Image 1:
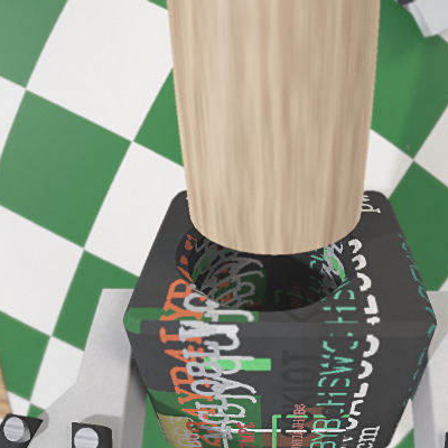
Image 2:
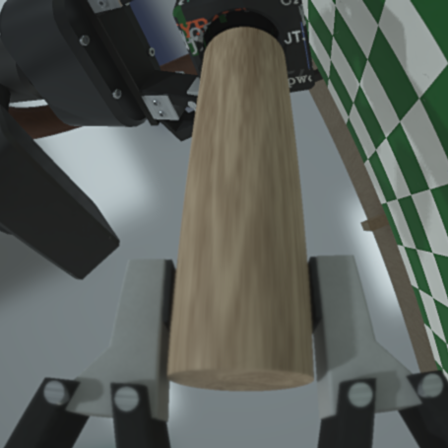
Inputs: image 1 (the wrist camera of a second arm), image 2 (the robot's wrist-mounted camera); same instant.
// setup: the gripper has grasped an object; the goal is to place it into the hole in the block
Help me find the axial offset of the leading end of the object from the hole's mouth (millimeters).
9.1
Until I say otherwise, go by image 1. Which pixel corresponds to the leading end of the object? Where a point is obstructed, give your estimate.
(275, 203)
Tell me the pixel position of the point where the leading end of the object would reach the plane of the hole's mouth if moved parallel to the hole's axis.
(275, 246)
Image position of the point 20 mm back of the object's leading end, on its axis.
(274, 90)
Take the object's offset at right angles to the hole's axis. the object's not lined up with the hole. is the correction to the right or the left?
to the left
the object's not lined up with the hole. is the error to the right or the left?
to the right
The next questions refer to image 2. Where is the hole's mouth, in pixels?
(241, 46)
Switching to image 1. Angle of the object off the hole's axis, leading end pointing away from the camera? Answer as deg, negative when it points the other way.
1
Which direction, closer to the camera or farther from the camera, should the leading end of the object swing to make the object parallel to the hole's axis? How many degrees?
1° closer
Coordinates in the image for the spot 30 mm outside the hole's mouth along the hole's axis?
(265, 85)
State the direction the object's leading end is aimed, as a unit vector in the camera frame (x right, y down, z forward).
[0.02, 0.77, 0.64]
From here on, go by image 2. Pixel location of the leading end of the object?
(244, 62)
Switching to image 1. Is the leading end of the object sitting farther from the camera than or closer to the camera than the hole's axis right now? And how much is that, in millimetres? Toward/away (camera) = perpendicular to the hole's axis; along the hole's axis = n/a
0.5 mm farther
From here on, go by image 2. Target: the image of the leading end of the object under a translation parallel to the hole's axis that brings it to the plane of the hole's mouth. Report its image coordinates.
(244, 49)
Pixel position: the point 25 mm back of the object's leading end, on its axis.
(244, 104)
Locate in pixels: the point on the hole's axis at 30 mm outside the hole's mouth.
(242, 93)
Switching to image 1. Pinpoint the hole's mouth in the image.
(267, 248)
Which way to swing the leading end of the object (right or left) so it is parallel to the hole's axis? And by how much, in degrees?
0°
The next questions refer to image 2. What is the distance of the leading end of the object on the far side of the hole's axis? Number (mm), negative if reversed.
1.2
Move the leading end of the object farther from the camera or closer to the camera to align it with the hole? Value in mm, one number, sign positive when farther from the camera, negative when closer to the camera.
-1.2
